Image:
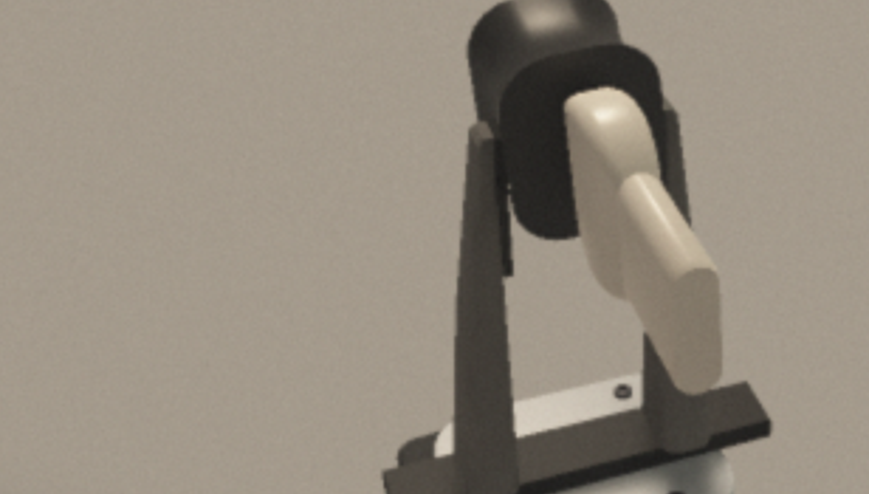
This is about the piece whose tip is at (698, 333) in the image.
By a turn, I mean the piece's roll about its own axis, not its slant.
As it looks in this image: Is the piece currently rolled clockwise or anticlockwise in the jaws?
Anticlockwise
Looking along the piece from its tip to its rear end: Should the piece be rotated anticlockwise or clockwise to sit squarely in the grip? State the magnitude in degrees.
4° clockwise
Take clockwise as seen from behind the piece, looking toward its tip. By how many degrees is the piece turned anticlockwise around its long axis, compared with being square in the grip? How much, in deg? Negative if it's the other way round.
-4
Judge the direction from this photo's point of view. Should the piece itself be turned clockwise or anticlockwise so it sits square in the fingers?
Clockwise
